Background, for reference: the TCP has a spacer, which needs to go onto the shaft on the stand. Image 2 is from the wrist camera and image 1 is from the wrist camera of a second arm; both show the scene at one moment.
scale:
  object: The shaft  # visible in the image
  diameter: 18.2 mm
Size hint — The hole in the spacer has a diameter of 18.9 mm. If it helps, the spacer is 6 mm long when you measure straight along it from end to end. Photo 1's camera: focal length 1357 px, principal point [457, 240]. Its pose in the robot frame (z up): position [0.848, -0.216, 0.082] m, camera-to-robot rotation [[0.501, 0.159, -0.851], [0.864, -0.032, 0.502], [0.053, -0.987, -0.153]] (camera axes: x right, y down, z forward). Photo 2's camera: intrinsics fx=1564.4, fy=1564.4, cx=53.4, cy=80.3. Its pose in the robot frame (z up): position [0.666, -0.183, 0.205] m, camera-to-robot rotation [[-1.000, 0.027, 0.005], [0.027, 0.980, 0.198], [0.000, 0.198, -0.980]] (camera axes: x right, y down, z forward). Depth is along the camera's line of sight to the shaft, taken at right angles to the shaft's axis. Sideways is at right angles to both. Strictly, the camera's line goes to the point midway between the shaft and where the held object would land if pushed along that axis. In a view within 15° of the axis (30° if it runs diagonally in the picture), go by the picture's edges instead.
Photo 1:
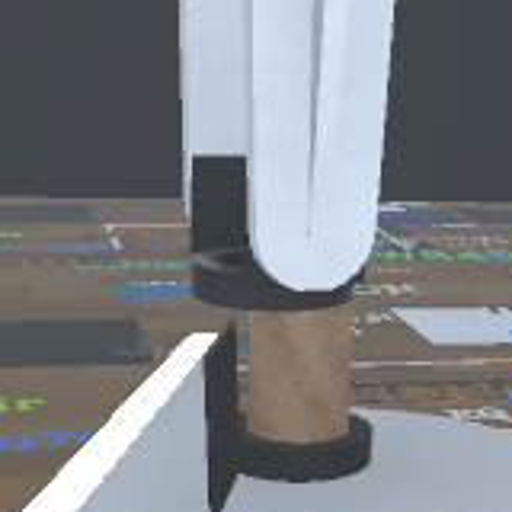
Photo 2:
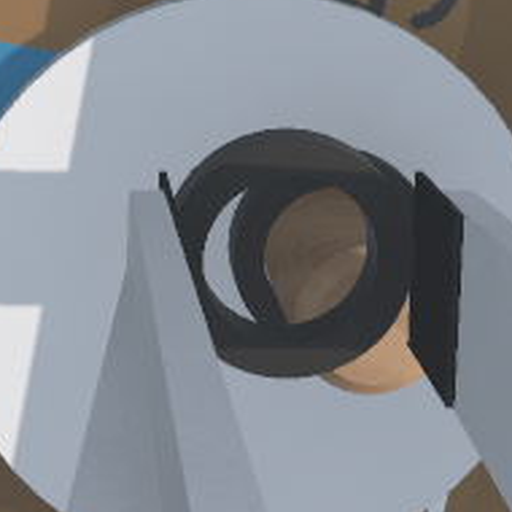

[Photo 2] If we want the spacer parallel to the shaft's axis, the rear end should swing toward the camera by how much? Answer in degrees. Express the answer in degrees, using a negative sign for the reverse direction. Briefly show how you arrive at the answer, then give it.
If it were straight, the spacer would be seen about 19° from end-on
It's seen about 19° from end-on
Its rear end leans 19 - 19 = 0°
So: 0

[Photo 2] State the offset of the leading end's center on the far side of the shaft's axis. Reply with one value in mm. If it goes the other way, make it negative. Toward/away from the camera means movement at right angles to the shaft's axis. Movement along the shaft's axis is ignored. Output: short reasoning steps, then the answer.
Photo 2: leading end at [282, 244], shaft at [376, 326]
Photo 1: leading end at [271, 294], shaft at [302, 286]
Let g be the gap along the axis, d the offset away from photo 2's camera, and s the offset to the right in photo 2
s ≈ -5.0 mm
In photo 2 it looks -12.7 mm out along the axis: 0.39 g + 0.92 d + 0.03 s = -12.7
In photo 1 it looks -1.5 mm out along the axis: 0.98 g + 0.15 d + 0.12 s = -1.5
Solving: g = 1.3 mm, d = -14.2 mm
So: -14.2

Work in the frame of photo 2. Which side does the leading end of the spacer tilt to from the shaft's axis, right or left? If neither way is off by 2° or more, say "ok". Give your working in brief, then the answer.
Leading end at [282, 244]
10 mm back along its center line: [296, 273]
If it were straight, that would be at [296, 273]
The difference has a component of 0.0 px right
At about 9.5 px/mm, that's 0.0 / 9.5 = 0.0 mm
Its rear end leans asin(0.0 / 10) = 0° that way
So: ok
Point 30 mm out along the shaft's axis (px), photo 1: [308, 117]
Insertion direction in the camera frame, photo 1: [-0.05, 0.99, 0.15]
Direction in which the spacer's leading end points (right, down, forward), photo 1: [-0.05, 0.99, 0.15]
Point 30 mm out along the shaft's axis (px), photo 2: [440, 437]
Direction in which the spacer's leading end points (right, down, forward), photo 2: [0.00, -0.20, 0.98]
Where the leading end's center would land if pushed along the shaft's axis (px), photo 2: [281, 241]
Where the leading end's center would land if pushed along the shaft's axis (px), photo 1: [271, 302]

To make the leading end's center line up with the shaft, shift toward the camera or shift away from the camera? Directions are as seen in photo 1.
Away
